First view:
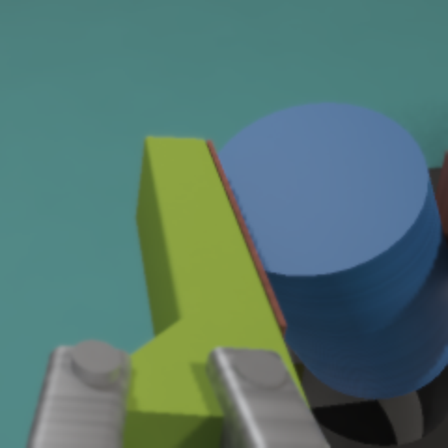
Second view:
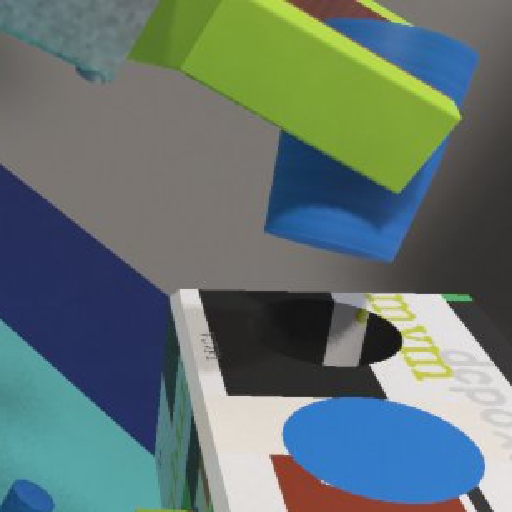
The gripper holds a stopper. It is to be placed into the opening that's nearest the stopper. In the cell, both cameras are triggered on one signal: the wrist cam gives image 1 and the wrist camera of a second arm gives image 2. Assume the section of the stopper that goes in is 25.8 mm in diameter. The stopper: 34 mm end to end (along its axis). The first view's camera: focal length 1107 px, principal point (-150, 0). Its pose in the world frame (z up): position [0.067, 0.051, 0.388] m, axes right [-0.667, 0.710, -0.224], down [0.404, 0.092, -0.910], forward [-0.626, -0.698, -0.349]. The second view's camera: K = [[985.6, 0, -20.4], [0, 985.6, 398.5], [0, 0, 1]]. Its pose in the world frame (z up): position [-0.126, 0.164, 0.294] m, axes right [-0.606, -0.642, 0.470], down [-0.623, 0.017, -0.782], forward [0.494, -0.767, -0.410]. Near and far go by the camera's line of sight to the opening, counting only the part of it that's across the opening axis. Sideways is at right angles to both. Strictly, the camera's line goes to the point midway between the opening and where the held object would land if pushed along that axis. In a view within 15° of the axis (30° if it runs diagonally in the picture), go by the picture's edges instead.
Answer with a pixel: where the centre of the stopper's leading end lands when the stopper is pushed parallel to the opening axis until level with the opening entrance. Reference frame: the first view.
(349, 369)
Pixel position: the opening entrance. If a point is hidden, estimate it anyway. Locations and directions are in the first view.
(362, 359)
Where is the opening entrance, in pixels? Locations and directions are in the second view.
(323, 330)
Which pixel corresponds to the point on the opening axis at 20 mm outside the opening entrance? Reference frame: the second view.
(343, 221)
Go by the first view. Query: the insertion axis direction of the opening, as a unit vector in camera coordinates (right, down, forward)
[0.12, 0.64, 0.76]
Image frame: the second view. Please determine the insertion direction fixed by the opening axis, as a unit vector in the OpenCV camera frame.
[0.01, 0.86, 0.51]
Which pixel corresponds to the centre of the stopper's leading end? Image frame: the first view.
(372, 329)
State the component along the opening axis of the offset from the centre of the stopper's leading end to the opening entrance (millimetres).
15
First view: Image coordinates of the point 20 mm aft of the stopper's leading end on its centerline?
(336, 246)
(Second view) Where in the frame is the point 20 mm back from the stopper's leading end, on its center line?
(363, 128)
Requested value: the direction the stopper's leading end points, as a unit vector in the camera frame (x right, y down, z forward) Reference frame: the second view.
[-0.25, 0.95, 0.17]
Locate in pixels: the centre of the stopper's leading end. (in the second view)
(326, 246)
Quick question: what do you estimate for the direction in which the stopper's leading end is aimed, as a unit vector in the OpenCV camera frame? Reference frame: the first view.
[0.48, 0.71, 0.52]
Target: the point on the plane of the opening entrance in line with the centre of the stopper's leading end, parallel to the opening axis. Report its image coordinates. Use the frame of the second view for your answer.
(313, 323)
